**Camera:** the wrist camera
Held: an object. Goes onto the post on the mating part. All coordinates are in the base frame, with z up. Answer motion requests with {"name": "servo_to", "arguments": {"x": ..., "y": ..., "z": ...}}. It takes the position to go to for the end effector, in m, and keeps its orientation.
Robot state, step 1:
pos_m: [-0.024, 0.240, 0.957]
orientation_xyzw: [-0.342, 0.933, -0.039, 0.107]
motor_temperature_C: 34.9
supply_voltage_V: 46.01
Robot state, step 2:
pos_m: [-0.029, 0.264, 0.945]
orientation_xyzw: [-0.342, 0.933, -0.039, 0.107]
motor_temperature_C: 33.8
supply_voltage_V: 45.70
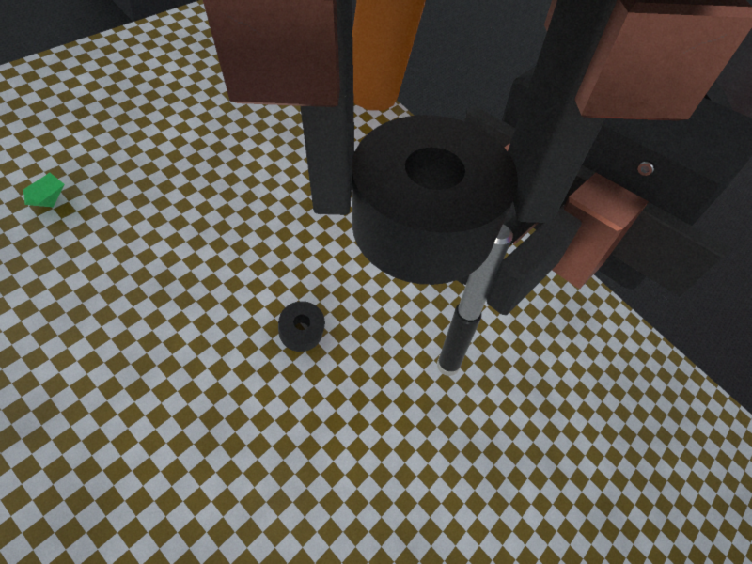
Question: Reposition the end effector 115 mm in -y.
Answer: {"name": "servo_to", "arguments": {"x": -0.029, "y": 0.149, "z": 0.945}}

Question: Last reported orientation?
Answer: [-0.342, 0.933, -0.039, 0.107]
